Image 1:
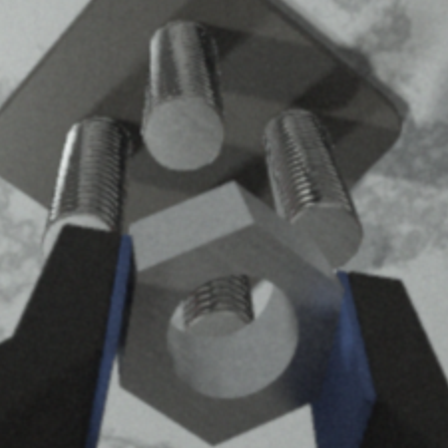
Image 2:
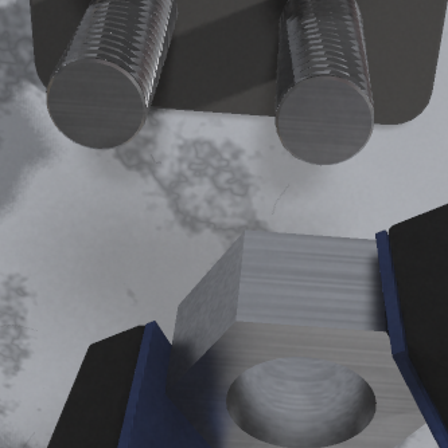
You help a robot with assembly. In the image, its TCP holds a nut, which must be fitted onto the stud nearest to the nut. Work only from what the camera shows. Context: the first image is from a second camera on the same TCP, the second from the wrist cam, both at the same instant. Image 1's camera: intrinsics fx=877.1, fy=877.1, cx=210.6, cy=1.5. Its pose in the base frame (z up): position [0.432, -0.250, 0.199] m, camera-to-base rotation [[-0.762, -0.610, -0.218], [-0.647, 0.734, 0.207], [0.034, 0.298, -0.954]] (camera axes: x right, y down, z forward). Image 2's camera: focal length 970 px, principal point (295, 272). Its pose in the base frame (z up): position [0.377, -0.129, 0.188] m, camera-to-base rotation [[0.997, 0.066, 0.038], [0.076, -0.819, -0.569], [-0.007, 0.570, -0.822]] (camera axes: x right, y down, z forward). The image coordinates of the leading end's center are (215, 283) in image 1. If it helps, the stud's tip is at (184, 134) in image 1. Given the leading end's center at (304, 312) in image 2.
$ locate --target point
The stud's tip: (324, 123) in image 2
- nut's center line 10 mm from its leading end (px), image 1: (228, 321)
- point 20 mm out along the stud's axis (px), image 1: (185, 188)
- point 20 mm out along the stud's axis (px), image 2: (327, 187)
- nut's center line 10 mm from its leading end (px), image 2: (301, 379)
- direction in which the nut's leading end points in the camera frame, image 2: [0.03, -0.71, 0.71]
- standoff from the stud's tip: 45.8 mm
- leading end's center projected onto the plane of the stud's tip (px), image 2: (304, 136)
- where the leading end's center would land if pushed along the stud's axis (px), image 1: (205, 134)
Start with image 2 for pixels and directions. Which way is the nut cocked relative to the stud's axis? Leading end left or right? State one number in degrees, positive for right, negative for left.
2
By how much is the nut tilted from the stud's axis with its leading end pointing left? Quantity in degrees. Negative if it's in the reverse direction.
-2
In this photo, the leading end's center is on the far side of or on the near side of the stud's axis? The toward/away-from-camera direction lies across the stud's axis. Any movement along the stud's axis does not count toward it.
far side
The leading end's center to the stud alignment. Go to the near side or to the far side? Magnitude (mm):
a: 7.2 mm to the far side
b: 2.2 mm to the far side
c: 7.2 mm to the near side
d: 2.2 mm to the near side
d
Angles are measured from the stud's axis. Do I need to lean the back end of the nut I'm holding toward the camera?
Yes.
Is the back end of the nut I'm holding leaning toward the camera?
No.
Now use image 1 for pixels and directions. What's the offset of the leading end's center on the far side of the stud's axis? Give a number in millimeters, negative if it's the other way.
0.1
